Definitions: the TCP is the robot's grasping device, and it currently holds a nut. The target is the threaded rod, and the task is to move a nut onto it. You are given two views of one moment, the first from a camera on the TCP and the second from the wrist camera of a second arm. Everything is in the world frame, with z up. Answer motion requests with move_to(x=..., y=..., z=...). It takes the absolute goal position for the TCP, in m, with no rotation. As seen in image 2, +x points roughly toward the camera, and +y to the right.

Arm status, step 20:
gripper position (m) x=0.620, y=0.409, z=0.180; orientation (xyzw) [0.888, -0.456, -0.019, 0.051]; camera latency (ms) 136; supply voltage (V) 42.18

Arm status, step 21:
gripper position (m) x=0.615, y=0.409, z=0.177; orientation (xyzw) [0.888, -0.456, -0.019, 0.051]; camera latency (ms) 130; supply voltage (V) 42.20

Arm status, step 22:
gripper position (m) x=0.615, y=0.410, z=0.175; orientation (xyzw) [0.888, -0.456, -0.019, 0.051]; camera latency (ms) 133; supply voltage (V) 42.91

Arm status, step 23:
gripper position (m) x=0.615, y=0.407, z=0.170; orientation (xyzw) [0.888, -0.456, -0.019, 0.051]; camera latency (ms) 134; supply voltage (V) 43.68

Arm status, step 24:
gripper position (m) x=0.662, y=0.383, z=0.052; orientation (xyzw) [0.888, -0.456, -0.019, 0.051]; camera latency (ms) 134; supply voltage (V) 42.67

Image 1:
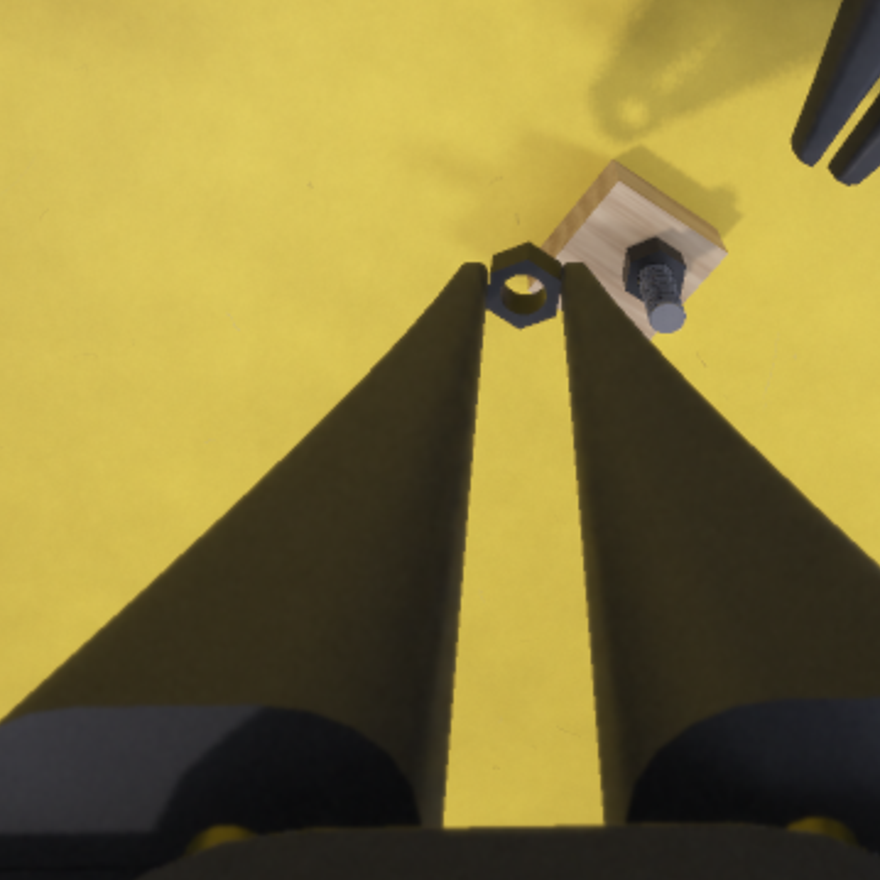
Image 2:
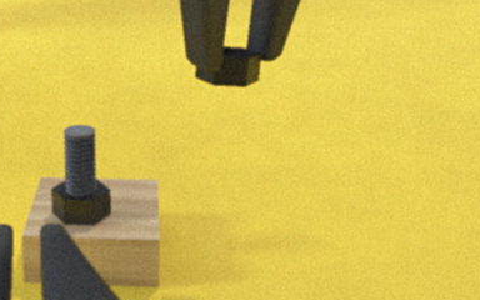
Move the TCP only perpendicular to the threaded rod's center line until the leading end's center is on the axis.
move_to(x=0.665, y=0.348, z=0.052)

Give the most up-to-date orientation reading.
[0.888, -0.456, -0.019, 0.051]

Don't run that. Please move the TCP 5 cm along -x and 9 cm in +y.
move_to(x=0.612, y=0.473, z=0.052)

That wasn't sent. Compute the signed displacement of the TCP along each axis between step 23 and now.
x=0.047, y=-0.024, z=-0.118
